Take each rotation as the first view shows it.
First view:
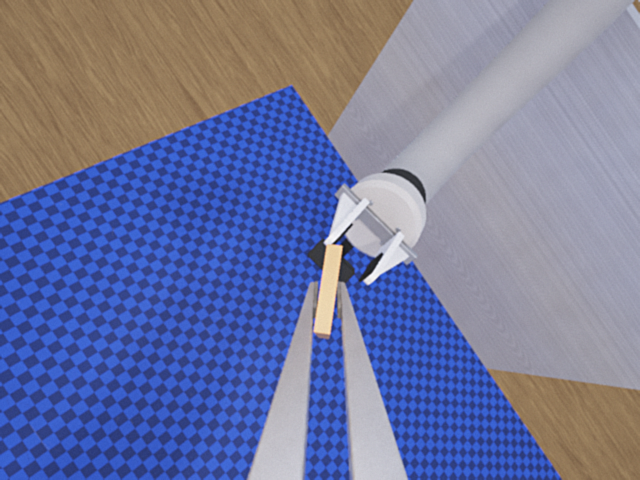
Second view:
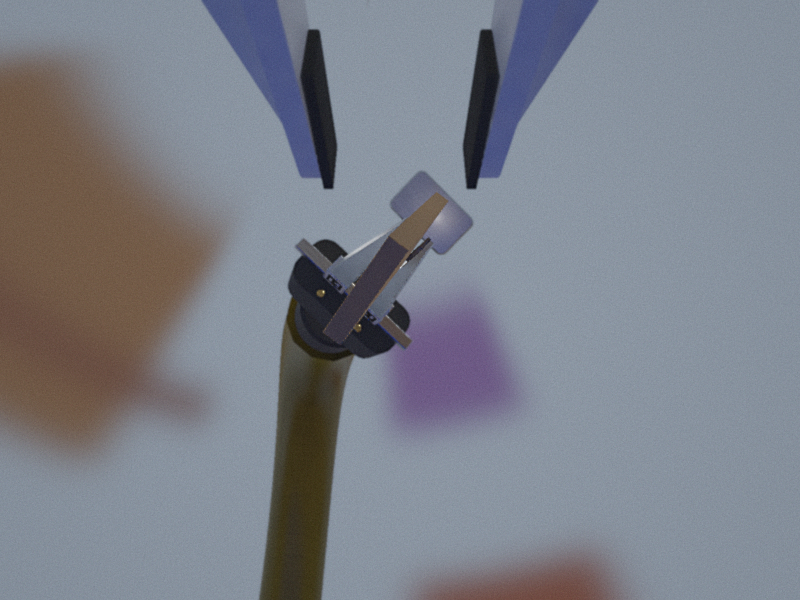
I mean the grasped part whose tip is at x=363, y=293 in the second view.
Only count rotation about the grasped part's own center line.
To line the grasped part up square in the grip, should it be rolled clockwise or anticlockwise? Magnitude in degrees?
anticlockwise, 8°
